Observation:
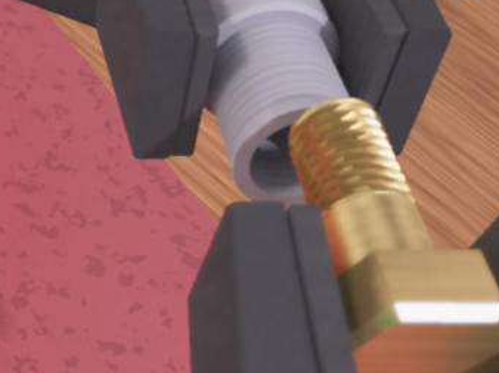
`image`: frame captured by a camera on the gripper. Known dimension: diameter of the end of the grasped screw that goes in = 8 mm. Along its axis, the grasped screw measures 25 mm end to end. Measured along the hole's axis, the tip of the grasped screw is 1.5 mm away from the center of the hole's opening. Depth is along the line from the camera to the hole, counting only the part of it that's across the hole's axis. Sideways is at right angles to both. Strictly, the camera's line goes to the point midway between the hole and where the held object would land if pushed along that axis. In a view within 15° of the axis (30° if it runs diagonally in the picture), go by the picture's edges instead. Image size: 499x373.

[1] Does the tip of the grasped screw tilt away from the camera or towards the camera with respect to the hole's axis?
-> towards
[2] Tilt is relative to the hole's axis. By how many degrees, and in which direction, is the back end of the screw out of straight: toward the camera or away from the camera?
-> 2°, away from the camera
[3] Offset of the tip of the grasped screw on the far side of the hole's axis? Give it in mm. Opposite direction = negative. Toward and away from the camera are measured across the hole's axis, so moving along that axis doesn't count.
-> -3.5
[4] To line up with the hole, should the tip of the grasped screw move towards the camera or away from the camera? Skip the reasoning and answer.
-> away
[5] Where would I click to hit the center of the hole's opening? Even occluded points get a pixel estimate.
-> (299, 160)
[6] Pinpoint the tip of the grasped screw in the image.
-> (332, 130)
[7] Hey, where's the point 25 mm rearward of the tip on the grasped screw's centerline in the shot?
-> (417, 362)
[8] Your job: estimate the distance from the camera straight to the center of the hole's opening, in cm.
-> 8.9 cm
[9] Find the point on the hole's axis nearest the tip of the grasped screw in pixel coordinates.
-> (303, 170)
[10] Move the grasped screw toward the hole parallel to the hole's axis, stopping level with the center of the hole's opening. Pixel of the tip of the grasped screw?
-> (327, 119)
